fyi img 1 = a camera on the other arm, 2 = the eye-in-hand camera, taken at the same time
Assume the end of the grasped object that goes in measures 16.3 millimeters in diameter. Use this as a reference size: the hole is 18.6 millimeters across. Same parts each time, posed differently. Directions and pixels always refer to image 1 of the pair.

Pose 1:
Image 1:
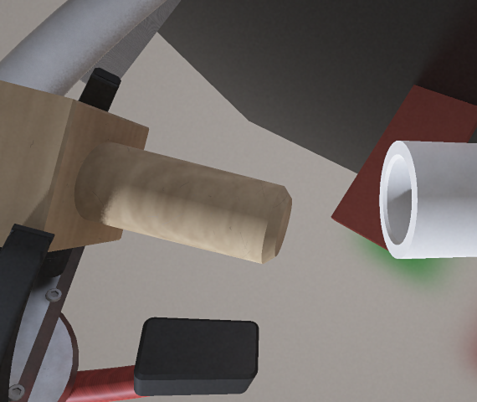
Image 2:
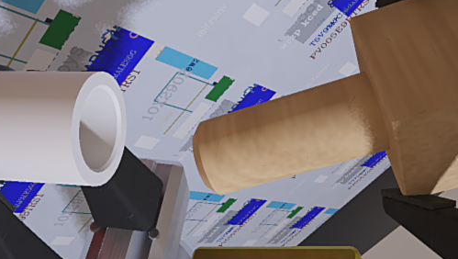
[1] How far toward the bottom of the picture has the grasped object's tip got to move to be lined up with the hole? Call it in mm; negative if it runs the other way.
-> -5.7
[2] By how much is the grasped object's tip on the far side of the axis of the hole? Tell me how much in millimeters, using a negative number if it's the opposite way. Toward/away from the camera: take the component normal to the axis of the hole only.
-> -2.3
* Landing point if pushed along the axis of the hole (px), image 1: (399, 225)

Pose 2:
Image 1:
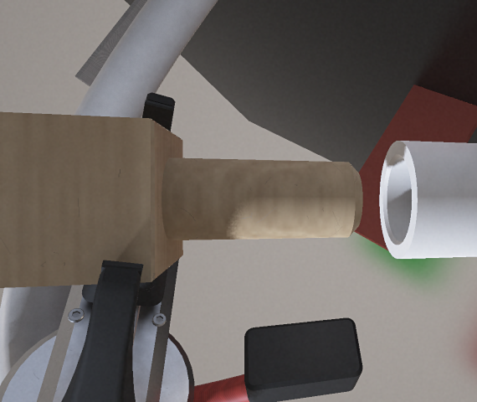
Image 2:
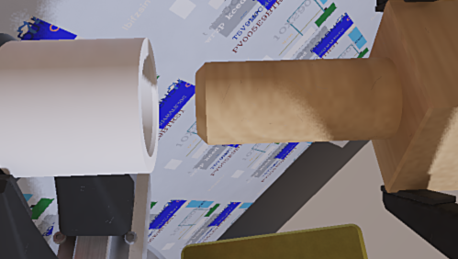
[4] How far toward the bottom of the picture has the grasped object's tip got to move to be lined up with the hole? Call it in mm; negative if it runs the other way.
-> 0.0
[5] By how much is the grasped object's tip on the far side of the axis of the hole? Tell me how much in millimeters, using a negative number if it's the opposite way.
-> 0.0
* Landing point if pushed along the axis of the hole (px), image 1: (395, 199)
